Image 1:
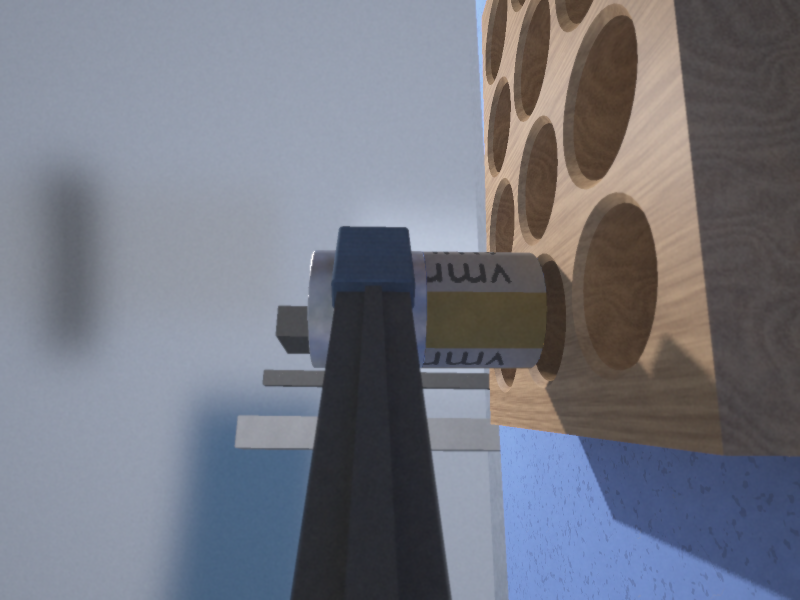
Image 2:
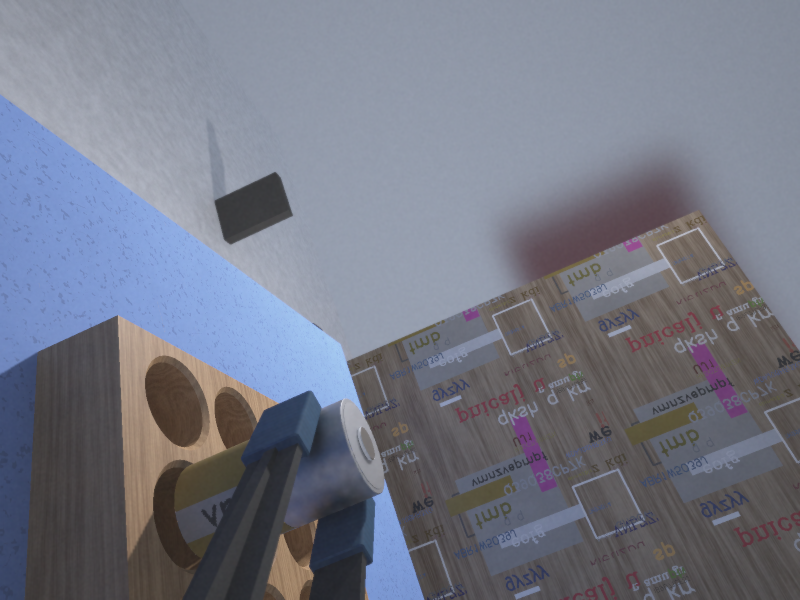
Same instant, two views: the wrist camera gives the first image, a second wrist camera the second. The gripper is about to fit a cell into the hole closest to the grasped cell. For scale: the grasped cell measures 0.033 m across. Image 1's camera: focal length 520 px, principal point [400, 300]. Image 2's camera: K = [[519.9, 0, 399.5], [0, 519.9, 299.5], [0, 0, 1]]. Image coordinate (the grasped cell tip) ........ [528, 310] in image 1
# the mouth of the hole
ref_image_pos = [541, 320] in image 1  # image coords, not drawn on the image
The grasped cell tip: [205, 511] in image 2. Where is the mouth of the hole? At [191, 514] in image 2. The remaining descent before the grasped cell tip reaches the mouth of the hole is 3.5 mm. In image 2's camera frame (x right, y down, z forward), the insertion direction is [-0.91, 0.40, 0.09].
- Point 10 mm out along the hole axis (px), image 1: [506, 319]
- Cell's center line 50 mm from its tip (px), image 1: [353, 309]
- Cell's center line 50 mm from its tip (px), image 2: [334, 456]
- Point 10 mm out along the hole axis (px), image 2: [217, 503]
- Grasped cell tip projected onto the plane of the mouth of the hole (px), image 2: [196, 514]
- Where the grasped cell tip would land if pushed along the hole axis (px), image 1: [540, 310]
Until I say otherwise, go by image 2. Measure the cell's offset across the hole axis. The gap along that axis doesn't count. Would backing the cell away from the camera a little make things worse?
Yes
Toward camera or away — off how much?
2.7 mm away from the camera.
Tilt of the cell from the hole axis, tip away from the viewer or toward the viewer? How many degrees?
Away, 1°
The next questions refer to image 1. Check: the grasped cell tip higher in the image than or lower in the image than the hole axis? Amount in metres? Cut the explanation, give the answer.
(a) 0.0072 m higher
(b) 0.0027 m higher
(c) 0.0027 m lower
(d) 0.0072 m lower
b
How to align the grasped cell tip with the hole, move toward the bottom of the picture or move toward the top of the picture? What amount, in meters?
Down, 0.0027 m
